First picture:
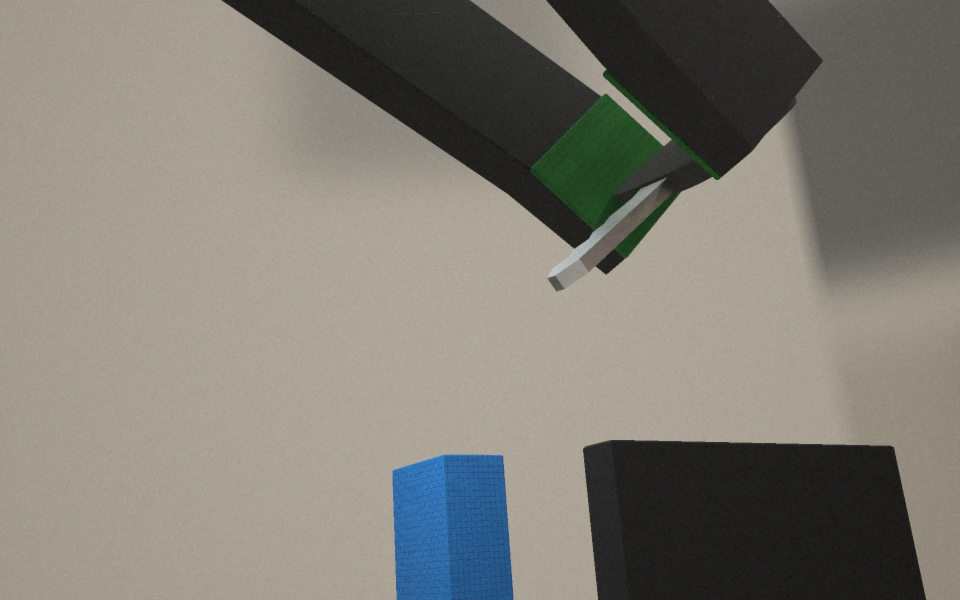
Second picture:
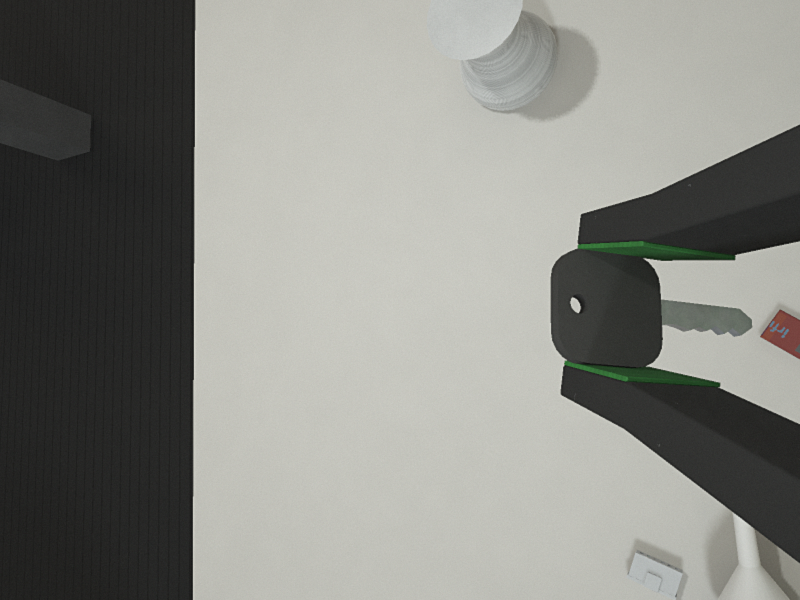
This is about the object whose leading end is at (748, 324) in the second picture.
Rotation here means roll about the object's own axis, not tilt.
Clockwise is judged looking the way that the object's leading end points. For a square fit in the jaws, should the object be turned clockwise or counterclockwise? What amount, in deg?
Clockwise, 14.4°
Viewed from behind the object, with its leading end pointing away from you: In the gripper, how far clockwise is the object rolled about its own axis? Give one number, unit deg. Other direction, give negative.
-14.4
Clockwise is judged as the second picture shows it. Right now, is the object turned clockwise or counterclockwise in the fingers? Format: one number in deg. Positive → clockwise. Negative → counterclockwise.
-14.4
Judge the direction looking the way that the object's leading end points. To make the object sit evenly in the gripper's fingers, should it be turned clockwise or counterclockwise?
Clockwise
